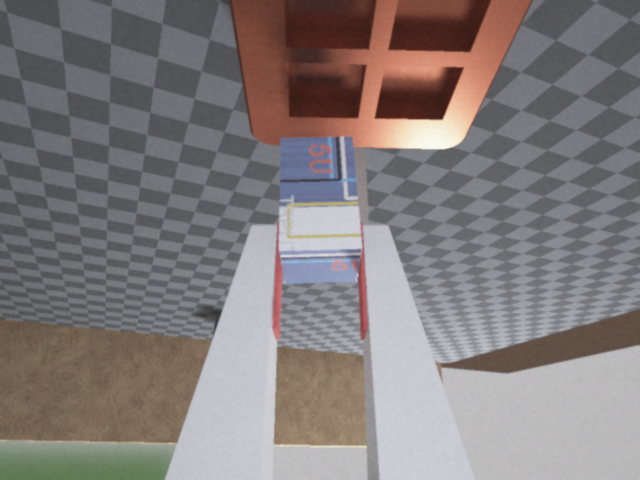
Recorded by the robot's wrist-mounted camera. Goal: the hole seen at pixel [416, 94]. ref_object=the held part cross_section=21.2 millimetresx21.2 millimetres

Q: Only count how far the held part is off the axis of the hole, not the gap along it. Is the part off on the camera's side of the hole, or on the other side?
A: the other side
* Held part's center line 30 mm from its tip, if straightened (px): [316, 246]

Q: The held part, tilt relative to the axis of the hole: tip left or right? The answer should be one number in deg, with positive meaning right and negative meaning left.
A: -2

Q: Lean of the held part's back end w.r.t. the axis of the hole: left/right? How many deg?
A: Right, 2°
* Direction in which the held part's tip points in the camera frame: [-0.03, -0.87, 0.48]
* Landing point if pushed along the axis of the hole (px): [317, 128]

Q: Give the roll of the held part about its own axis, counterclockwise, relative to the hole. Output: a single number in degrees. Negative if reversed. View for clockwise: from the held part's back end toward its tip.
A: +2
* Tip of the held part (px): [316, 159]
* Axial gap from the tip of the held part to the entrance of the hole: 12.3 mm
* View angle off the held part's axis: 51°
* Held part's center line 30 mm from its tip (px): [319, 243]
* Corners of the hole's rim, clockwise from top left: [385, 64], [464, 66], [443, 120], [374, 119]

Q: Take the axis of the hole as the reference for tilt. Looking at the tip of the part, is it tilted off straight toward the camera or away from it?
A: Away

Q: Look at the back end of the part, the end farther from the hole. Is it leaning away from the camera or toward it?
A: Toward it
